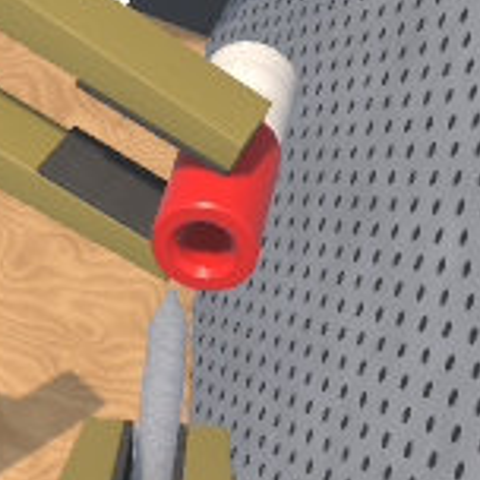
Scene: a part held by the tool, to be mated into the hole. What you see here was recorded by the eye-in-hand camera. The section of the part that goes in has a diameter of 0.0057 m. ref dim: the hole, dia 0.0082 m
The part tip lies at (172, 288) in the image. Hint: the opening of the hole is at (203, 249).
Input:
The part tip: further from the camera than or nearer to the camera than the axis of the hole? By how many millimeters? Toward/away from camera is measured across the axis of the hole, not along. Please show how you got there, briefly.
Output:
Leading end at (172, 288), hole at (203, 249)
Gap along the axis ≈ 2.0 mm
Pushed straight in, it lands at (174, 280)
Its miss has a component of 37.7 px further from the camera
Scale that way ≈ 5.46 px/mm
Offset = 37.7 / 5.46 = 6.9 mm
Final answer: Further, 6.9 mm
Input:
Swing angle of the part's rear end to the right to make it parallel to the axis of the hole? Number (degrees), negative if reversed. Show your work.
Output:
Leading end at (172, 288)
30 mm back along its center line: (157, 435)
If it were straight, that would be at (130, 428)
The difference has a component of 28.1 px to the right
At about 7.65 px/mm, that's 28.1 / 7.65 = 3.7 mm
Its rear end leans asin(3.7 / 30) = 7° that way, so its leading end points to the left
Final answer: -7
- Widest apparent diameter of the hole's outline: 57 px
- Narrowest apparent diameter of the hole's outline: 45 px
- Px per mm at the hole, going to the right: 7.0
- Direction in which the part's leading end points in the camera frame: [0.02, -0.71, 0.71]
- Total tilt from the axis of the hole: 7 degrees
